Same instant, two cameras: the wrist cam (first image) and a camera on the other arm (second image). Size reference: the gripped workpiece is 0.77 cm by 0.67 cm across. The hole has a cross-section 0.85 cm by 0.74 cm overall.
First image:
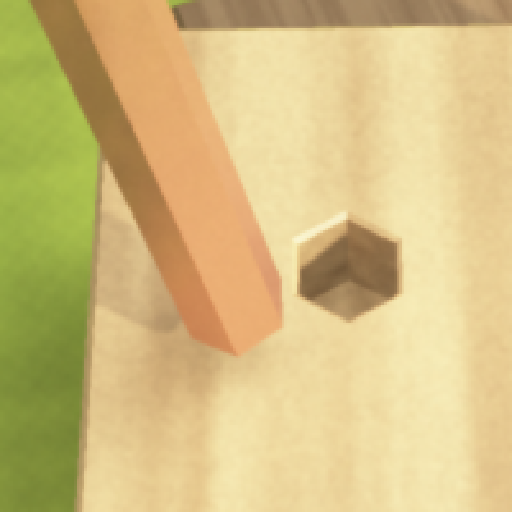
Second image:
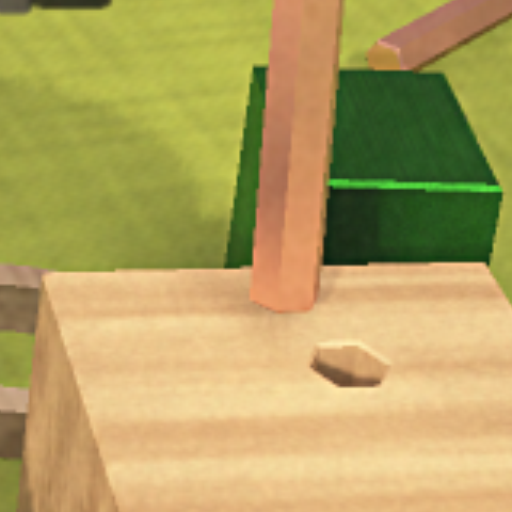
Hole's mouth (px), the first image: (347,266)
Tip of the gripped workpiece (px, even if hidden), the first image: (237,311)
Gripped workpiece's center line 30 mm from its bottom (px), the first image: (133,78)
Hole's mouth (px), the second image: (349,363)
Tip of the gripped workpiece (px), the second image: (283,300)
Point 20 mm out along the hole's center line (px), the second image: (377,197)
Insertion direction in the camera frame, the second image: [-0.10, 0.91, 0.39]
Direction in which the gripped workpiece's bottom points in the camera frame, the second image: [-0.06, 0.97, 0.24]
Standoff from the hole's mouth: 2.7 mm
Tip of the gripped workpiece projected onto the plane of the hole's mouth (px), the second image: (280,322)
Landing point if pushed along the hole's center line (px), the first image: (240,330)
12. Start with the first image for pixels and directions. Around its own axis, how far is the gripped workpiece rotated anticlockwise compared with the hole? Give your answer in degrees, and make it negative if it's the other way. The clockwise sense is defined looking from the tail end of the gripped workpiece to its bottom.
2
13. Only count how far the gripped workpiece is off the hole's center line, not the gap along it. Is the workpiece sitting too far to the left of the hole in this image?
Yes
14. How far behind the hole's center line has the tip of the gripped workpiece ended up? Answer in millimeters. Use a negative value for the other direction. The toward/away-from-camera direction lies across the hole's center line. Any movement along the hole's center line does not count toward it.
-4.7
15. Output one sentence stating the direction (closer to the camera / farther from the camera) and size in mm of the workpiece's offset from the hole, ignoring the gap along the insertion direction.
The workpiece is 4.7 mm closer to the camera.
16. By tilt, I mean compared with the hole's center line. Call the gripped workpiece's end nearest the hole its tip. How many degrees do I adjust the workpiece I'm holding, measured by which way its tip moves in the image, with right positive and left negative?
-9°
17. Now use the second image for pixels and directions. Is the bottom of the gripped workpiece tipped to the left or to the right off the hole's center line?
Right
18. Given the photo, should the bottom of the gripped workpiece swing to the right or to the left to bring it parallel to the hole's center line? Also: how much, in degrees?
Left, 4 deg
